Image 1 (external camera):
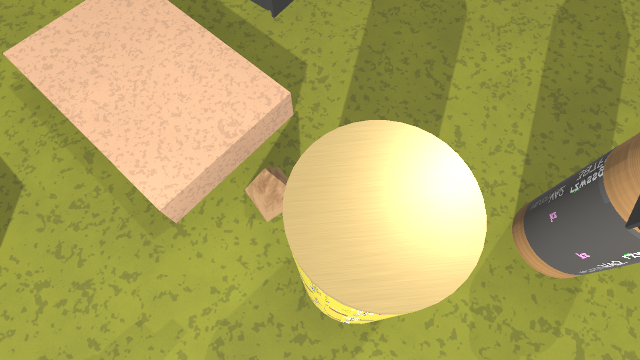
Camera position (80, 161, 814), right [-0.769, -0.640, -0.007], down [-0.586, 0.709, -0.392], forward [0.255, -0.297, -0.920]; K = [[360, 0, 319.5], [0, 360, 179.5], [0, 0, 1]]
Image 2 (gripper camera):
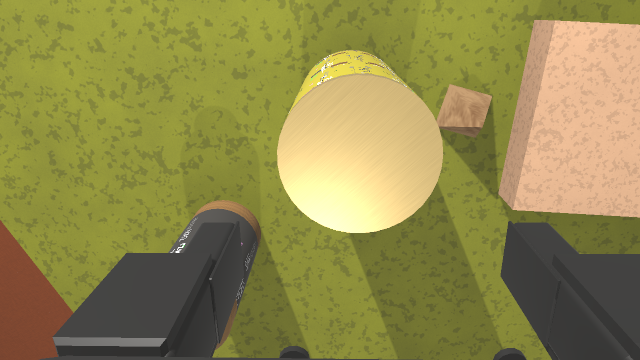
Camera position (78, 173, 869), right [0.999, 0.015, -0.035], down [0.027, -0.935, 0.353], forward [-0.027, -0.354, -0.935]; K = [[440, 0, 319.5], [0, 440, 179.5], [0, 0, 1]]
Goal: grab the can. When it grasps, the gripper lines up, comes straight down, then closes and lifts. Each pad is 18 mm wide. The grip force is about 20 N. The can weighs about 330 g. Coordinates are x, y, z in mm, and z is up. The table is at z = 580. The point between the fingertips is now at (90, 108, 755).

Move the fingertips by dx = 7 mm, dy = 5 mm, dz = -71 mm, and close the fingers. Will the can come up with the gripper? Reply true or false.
false

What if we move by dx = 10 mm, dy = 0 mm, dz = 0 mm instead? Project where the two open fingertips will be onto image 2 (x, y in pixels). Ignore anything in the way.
(276, 250) and (540, 250)

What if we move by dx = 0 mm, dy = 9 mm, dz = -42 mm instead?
(262, 173) and (468, 172)
